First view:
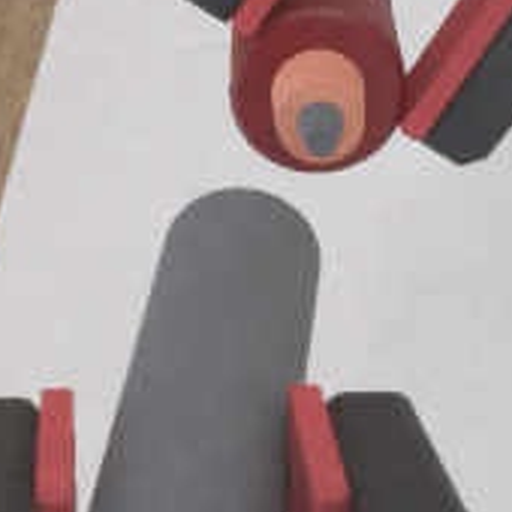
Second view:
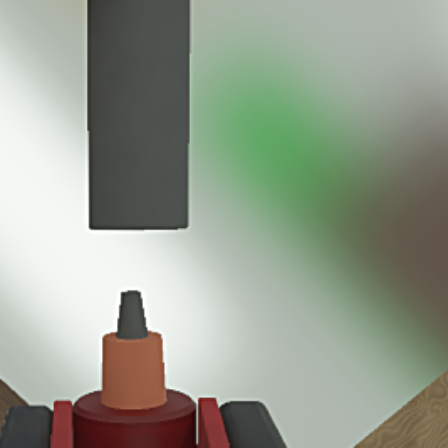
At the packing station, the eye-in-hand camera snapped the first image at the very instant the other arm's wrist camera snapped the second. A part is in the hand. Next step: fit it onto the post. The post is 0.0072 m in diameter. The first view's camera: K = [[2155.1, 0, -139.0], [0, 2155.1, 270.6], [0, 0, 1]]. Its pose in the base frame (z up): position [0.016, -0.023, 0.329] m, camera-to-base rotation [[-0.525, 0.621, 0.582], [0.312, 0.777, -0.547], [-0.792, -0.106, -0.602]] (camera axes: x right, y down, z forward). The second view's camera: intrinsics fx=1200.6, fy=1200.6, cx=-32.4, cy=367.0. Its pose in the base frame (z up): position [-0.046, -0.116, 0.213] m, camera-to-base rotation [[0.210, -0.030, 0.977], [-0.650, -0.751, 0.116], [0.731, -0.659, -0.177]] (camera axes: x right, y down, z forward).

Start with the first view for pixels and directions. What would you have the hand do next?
Swing the part's rear end 5 deg to the right and 4 deg toward the viewer, pivoting on its leading end. Move the part 6 mm to the right and 6 mm toward the viewer. Then slide it straight on.
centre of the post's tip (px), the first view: (322, 143)
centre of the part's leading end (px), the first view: (241, 257)
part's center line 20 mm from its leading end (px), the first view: (213, 391)
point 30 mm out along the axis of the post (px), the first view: (336, 303)
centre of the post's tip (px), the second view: (131, 292)
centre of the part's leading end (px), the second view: (137, 229)
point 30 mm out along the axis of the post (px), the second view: (123, 3)
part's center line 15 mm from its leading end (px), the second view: (138, 95)
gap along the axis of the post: 6 mm
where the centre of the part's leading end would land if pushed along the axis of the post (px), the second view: (138, 278)
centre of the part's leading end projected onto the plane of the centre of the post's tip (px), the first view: (242, 229)
